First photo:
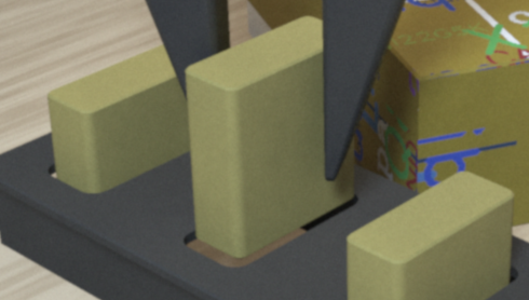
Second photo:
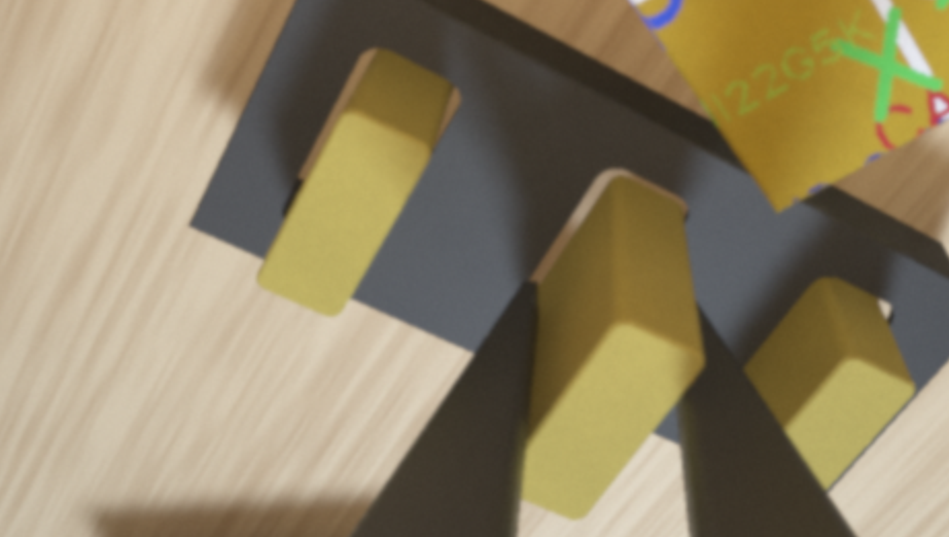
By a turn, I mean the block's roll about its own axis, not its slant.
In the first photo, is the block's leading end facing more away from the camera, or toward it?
Away

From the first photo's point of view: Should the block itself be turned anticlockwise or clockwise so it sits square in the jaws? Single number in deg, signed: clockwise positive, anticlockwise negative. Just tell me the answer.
-30.0
